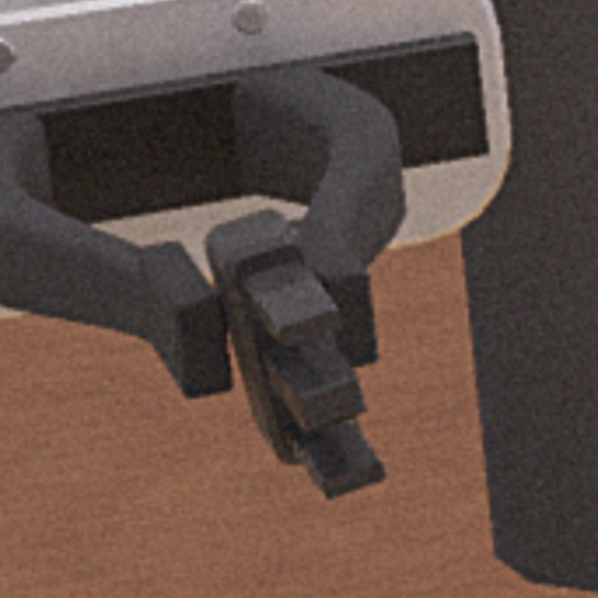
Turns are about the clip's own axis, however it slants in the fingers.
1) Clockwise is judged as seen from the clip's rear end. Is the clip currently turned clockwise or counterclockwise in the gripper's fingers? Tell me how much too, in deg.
Clockwise, 8.8 degrees
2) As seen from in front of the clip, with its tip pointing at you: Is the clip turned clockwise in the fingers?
No
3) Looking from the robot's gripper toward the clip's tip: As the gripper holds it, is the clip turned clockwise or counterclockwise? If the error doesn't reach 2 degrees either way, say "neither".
Clockwise
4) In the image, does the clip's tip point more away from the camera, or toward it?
Toward
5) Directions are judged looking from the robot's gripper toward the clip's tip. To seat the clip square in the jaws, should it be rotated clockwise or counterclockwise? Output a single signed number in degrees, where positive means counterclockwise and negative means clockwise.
8.8
